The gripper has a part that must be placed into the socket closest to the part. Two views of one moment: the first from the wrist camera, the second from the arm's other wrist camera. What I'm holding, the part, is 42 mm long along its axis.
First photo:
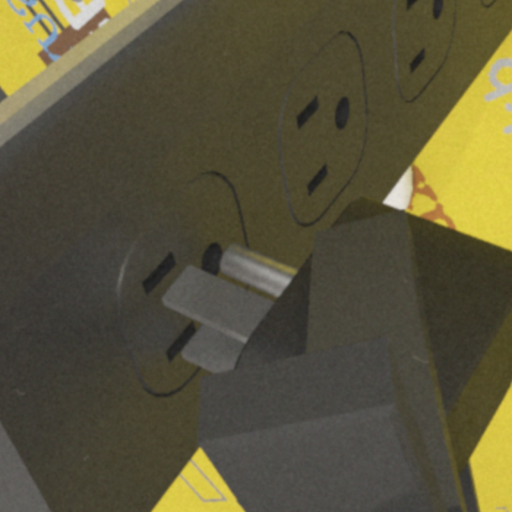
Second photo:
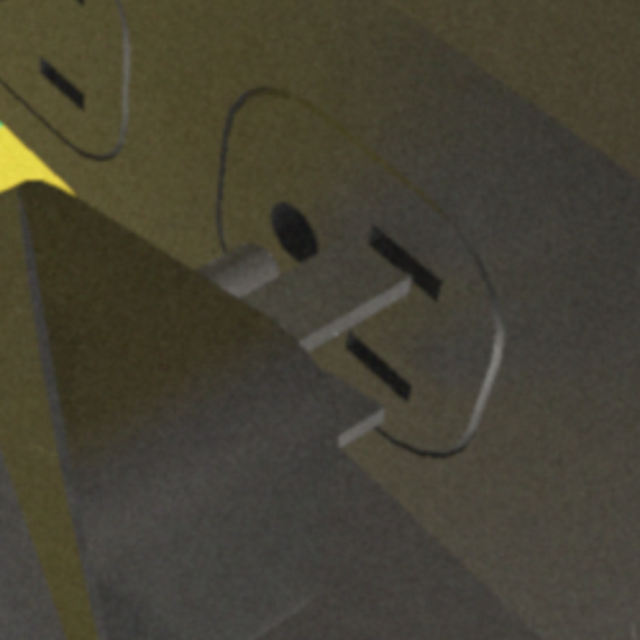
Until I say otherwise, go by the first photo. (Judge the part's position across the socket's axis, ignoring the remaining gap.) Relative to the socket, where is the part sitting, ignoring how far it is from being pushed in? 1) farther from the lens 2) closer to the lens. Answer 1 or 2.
2
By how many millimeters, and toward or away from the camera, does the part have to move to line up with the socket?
0.6 mm away from the camera.
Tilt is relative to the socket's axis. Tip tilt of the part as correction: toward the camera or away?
As correction, the tip should be tilted 4.0° away from the camera.
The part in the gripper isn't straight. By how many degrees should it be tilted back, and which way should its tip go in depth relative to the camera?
4.0°, tip away from the camera
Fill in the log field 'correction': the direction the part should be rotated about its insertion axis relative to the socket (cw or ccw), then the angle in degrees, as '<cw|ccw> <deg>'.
cw 9.3
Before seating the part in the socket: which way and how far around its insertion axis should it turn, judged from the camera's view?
clockwise 9.3°
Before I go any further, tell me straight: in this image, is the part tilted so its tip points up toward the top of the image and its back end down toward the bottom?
Yes
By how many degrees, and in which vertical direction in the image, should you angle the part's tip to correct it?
8.8° down
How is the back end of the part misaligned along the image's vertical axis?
Tilted down
